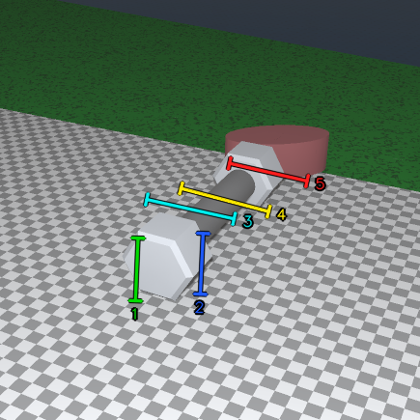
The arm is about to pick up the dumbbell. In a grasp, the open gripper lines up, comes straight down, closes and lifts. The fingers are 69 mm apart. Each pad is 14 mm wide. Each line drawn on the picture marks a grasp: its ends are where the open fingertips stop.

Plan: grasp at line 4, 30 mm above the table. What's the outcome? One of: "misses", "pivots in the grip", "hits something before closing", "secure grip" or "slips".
slips
